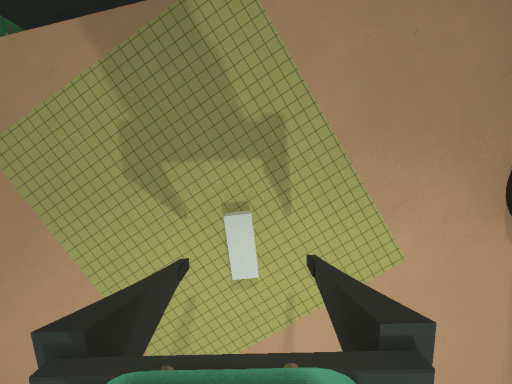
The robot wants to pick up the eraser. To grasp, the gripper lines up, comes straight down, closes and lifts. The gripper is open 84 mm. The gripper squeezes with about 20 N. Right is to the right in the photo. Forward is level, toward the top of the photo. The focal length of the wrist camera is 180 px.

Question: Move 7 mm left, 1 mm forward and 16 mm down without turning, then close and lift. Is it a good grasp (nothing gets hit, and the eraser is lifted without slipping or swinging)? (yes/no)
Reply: no

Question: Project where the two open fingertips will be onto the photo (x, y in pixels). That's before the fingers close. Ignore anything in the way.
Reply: (188, 251) and (292, 248)

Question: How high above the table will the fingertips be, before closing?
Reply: 22 mm
